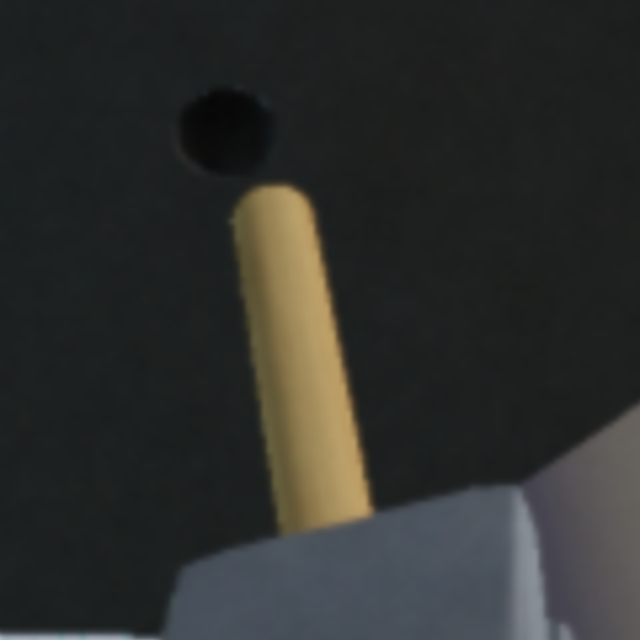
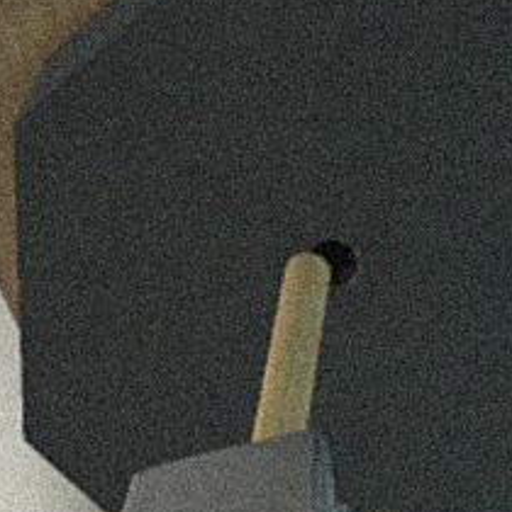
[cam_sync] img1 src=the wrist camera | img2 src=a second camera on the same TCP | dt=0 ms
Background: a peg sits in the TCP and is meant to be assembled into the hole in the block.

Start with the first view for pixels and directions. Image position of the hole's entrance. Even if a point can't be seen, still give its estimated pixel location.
(226, 134)
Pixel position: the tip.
(272, 221)
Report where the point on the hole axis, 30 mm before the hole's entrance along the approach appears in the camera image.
(237, 471)
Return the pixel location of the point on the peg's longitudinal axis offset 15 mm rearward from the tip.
(299, 373)
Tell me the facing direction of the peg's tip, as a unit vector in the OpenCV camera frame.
[-0.12, -0.67, 0.73]
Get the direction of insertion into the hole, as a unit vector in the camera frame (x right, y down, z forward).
[-0.06, -0.71, 0.70]
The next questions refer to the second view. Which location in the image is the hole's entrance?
(331, 265)
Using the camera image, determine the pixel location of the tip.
(307, 272)
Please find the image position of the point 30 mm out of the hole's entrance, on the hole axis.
(326, 433)
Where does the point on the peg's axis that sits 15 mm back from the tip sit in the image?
(292, 358)
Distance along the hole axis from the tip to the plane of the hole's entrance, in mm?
5.5 mm
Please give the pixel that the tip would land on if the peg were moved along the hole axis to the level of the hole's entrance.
(309, 246)
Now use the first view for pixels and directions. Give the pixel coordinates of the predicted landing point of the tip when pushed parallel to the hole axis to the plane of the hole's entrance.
(269, 166)
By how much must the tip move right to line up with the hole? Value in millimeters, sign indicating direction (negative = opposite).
-2.4
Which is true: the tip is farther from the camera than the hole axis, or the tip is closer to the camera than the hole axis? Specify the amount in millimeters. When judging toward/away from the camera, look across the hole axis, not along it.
2.2 mm farther
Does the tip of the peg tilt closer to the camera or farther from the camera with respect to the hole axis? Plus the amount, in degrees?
3° farther
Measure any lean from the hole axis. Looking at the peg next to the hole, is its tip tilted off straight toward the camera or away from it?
Its tip is tilted off away from the camera.
